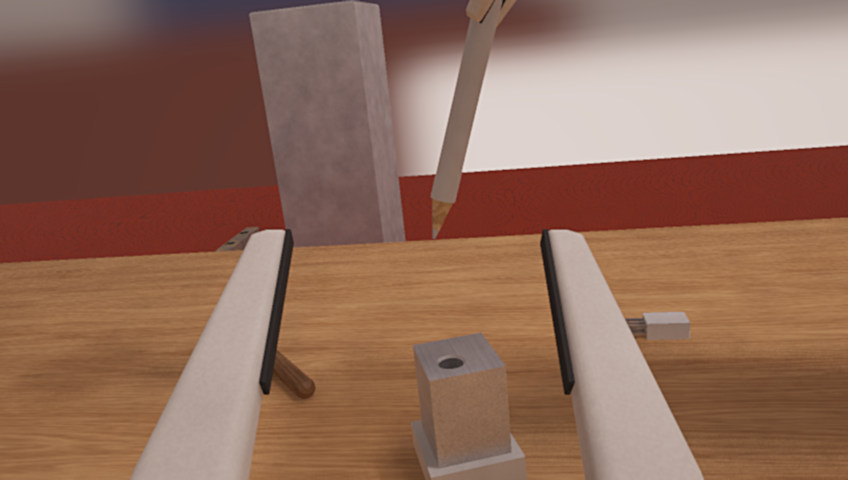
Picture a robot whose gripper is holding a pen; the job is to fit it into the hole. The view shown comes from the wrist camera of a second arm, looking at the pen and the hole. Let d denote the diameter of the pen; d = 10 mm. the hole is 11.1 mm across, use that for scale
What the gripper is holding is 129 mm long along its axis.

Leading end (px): x=433, y=238
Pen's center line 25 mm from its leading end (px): x=447, y=178
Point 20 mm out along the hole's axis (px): x=446, y=320
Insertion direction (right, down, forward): [0.10, 0.95, 0.30]
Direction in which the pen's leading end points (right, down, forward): [-0.21, 0.94, 0.26]
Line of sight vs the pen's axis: 75 degrees

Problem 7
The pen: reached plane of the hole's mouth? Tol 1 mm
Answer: No
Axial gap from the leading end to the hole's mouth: 59.4 mm
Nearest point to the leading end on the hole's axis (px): x=438, y=233
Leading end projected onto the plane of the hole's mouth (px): x=446, y=369
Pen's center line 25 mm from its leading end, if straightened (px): x=427, y=178

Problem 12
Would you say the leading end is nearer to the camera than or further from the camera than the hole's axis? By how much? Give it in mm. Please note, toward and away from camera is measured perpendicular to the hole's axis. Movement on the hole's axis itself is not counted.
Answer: 6.5 mm nearer

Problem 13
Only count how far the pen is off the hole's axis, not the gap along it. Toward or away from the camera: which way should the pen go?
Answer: Away from the camera

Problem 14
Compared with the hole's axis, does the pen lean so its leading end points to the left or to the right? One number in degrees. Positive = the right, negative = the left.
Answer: -18

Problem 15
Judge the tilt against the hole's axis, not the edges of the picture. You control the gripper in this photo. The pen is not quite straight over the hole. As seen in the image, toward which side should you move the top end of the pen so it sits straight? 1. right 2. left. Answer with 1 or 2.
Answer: 2
